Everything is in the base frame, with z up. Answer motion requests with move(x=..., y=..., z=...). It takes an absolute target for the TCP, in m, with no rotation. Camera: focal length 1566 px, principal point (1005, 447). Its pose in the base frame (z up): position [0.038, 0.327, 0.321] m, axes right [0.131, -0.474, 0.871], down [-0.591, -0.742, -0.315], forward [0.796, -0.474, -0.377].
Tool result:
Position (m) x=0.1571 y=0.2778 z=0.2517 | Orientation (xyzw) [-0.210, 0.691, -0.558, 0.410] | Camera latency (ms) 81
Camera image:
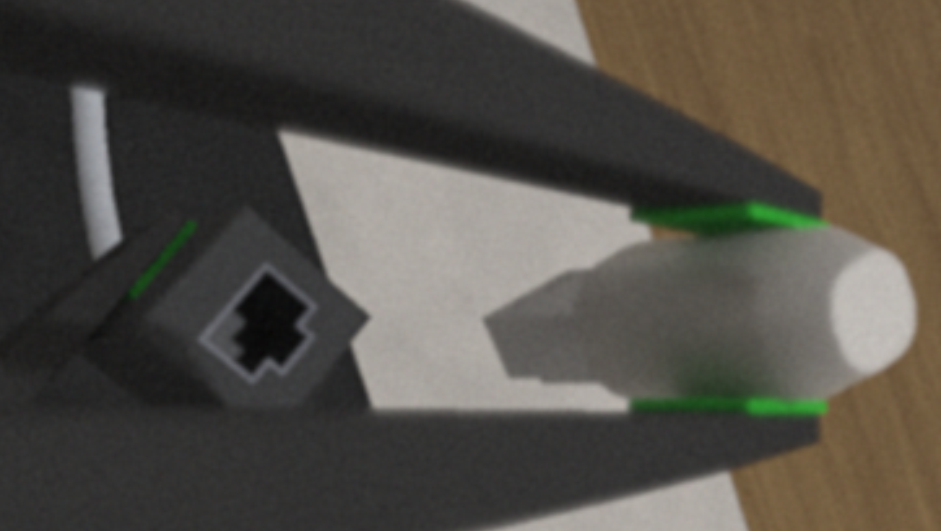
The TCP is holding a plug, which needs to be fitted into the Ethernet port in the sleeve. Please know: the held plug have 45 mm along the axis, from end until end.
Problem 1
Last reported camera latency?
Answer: 81 ms

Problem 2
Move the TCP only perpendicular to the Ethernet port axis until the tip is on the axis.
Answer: move(x=0.1614, y=0.2826, z=0.2536)

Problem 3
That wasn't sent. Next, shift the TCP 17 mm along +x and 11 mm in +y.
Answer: move(x=0.1741, y=0.2888, z=0.2517)
